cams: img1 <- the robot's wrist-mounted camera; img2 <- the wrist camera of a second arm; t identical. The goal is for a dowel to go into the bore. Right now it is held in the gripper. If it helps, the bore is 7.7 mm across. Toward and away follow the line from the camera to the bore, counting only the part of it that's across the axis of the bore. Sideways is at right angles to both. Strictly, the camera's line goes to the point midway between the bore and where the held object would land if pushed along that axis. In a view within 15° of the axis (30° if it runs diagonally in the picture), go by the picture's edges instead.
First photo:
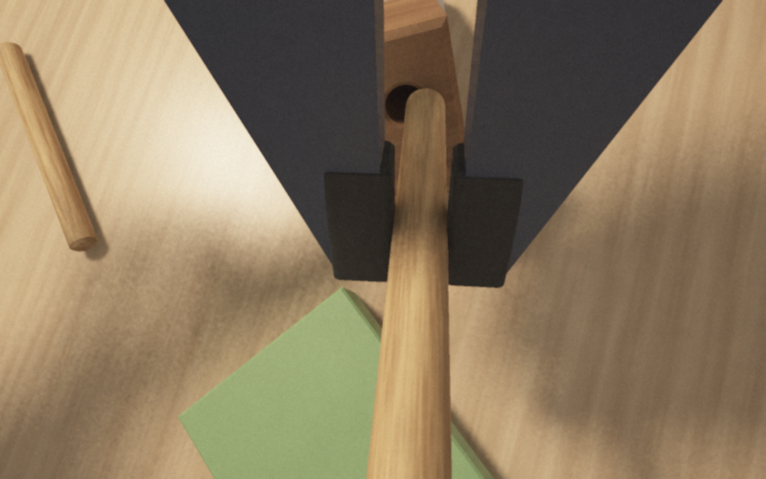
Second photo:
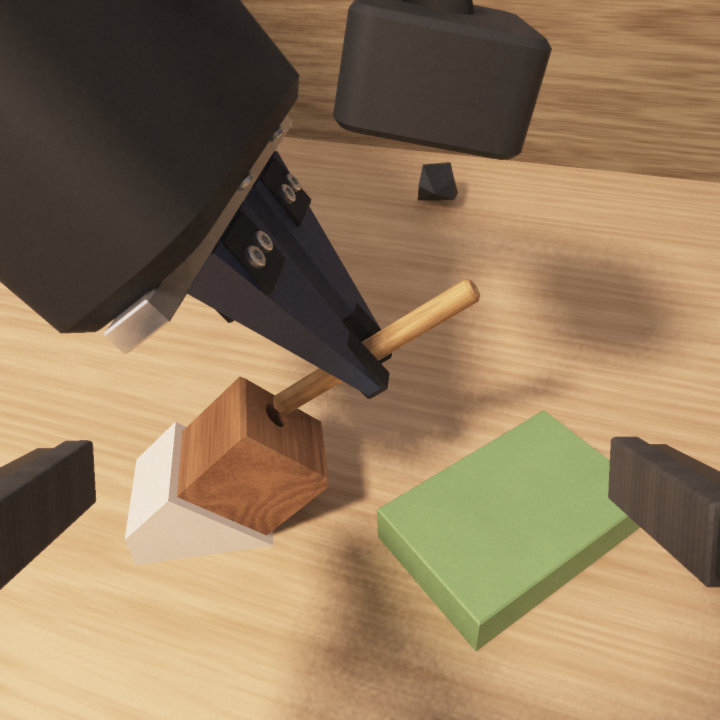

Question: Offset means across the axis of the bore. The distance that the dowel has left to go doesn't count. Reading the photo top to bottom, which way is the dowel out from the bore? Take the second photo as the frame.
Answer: Toward the top

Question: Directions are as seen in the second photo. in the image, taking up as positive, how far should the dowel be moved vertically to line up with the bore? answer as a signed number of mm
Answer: -2 mm

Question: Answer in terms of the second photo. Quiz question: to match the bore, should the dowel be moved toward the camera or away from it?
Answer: Toward it

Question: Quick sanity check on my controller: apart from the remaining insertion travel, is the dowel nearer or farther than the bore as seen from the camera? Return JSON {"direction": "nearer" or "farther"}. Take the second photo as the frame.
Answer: {"direction": "farther"}

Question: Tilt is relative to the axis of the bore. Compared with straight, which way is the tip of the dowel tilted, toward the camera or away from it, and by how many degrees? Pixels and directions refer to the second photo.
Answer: Away from the camera, 4°

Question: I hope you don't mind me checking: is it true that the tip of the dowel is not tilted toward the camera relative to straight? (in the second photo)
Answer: Yes

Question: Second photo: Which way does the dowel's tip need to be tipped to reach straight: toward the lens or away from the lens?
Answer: Toward the lens, by 4°.

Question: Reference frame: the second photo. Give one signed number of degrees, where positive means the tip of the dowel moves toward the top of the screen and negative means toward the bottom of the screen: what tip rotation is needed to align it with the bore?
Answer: -9
